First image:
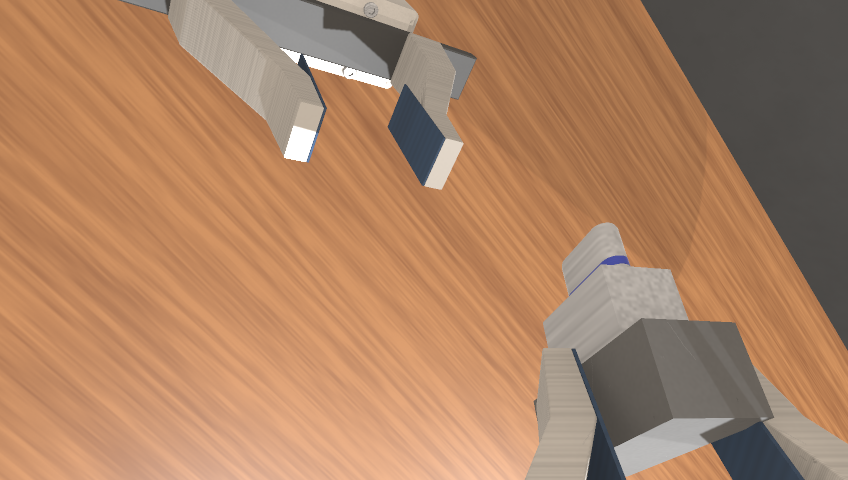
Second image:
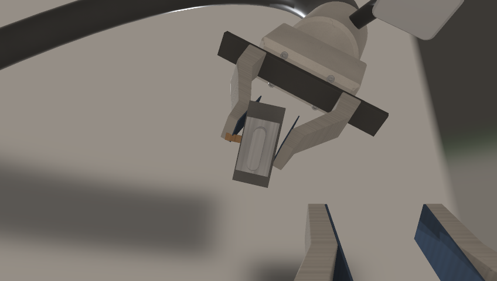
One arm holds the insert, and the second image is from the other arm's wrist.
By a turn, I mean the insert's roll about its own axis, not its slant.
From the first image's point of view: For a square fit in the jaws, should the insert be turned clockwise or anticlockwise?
Anticlockwise
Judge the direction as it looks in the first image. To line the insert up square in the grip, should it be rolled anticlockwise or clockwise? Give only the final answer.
Anticlockwise
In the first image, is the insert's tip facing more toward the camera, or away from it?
Away
